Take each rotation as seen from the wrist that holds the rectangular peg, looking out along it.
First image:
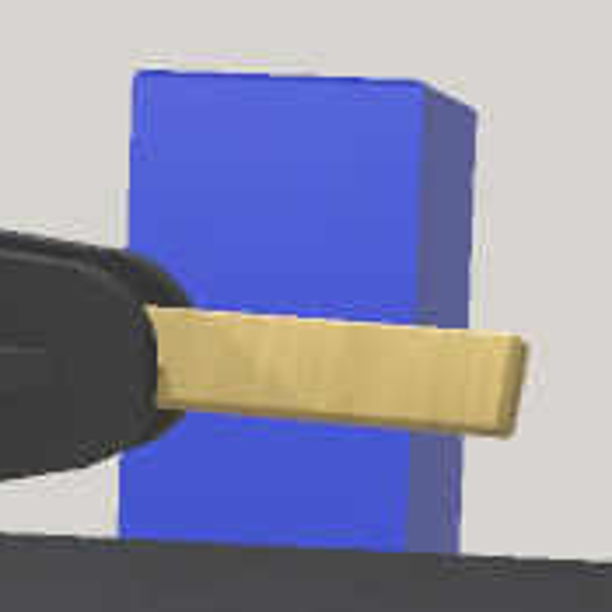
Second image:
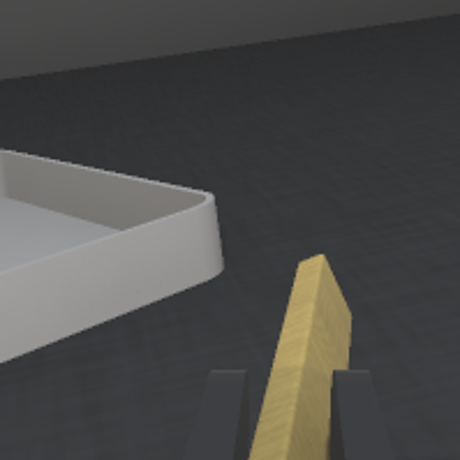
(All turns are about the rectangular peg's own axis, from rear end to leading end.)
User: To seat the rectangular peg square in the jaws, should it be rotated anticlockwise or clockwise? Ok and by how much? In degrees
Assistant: Clockwise, 25 deg
